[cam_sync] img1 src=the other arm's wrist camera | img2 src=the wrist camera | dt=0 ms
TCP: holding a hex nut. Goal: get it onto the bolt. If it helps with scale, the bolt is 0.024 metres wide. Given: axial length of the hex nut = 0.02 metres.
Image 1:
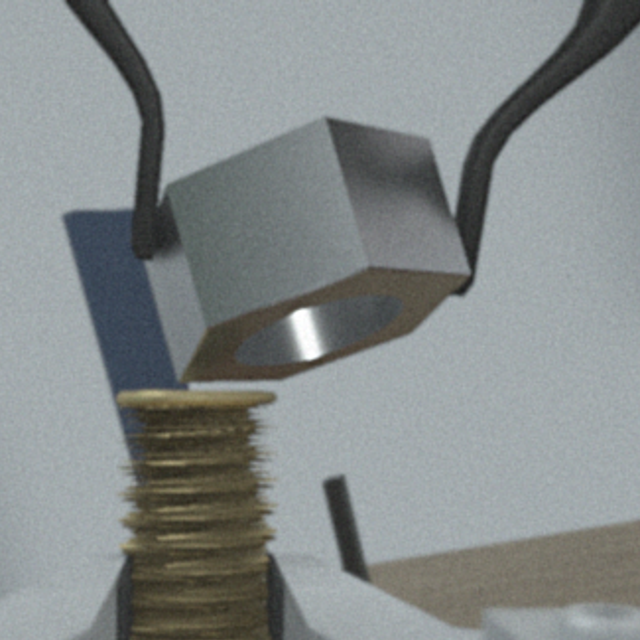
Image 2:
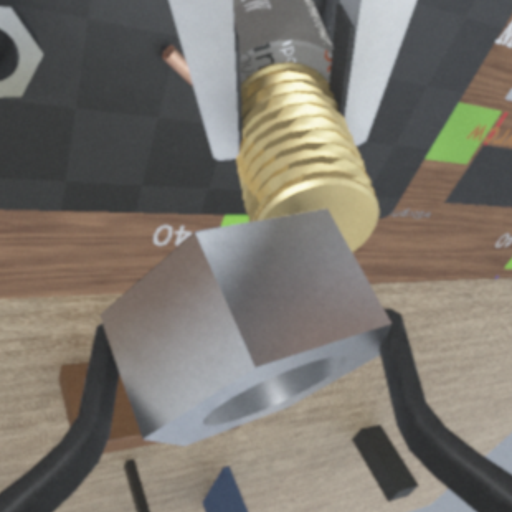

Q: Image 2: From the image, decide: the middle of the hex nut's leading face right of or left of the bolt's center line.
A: left

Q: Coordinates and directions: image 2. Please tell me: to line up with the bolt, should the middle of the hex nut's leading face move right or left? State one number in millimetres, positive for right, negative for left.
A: 17.6

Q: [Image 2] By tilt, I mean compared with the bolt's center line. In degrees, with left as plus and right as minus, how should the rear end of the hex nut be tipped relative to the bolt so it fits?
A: +12°

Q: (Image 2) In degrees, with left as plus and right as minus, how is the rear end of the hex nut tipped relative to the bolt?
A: -12°

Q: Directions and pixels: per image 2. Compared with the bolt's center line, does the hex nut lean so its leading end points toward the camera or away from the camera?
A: toward

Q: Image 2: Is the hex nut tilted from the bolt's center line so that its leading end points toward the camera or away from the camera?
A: toward
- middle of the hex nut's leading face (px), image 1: (318, 332)
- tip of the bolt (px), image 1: (196, 392)
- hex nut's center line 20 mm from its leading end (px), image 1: (281, 202)
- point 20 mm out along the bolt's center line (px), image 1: (195, 247)
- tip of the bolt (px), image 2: (317, 229)
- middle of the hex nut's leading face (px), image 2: (226, 283)
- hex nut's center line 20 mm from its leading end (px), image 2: (274, 389)
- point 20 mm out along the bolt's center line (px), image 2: (345, 321)
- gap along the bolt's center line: 8.2 mm
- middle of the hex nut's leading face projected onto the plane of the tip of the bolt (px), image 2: (220, 247)
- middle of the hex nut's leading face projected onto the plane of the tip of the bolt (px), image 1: (318, 391)
